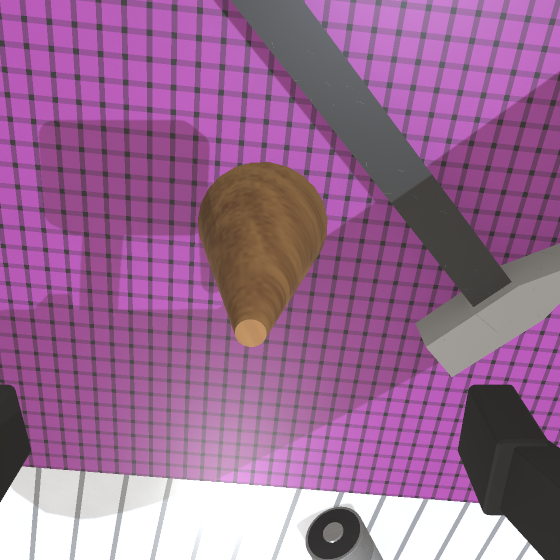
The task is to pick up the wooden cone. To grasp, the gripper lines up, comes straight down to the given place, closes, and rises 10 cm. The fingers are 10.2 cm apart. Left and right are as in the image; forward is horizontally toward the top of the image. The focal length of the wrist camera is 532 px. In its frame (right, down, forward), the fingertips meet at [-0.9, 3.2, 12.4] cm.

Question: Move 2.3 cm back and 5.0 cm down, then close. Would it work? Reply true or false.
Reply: false

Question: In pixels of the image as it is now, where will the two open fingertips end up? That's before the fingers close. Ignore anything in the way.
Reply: [105, 374] and [408, 374]

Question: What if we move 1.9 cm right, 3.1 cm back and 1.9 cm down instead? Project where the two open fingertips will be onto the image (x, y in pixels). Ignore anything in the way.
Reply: [141, 461] and [493, 461]

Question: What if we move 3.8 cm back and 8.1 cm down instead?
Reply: [132, 362] and [387, 362]

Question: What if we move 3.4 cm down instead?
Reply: [76, 342] and [426, 341]

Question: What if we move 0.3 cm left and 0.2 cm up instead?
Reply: [7, 425] and [451, 425]

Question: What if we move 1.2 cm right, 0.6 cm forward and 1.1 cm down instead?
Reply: [88, 371] and [500, 371]

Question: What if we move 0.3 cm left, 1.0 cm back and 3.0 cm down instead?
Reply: [67, 377] and [416, 377]

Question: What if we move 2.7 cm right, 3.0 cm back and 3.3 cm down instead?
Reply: [176, 428] and [504, 428]

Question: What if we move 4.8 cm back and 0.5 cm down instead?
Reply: [67, 545] and [431, 546]
